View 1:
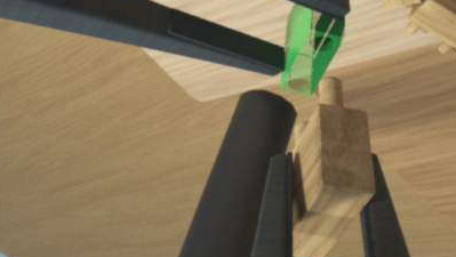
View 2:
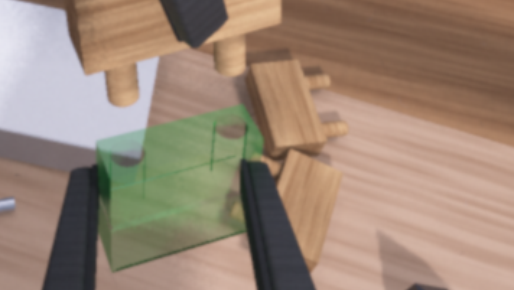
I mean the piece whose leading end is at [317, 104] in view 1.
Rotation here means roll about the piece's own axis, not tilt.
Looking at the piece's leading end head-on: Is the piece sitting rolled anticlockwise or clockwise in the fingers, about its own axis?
anticlockwise
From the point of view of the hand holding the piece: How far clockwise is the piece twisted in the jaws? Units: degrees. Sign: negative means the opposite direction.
18
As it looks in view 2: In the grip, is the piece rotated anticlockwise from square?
no
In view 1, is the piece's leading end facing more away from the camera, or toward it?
away
